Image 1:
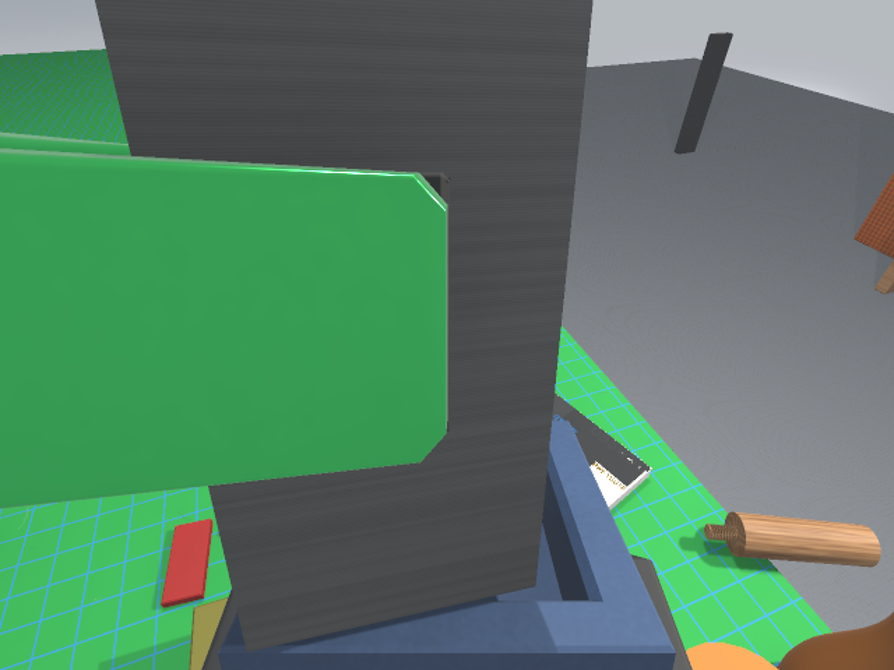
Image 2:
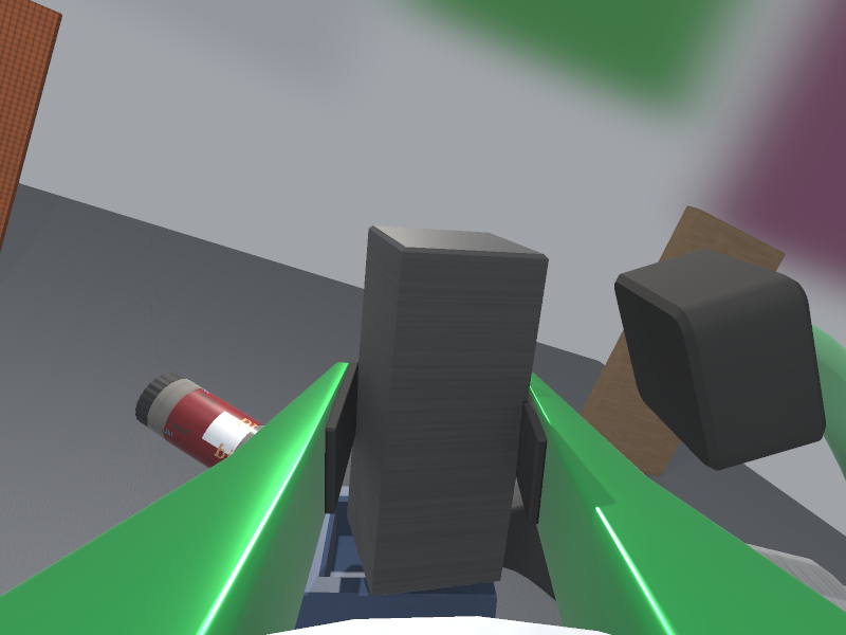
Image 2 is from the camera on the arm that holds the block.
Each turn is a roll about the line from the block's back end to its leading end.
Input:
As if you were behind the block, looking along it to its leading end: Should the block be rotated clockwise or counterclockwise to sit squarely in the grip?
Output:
Clockwise

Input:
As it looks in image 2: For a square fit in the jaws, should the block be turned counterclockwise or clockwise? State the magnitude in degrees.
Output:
Clockwise, 17°

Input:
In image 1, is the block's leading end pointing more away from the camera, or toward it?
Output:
Away

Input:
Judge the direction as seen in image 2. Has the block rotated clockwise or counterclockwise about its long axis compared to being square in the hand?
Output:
Counterclockwise

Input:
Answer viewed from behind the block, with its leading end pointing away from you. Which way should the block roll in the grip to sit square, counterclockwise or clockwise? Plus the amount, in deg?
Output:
Clockwise, 17°

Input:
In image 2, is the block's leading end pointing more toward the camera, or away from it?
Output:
Away
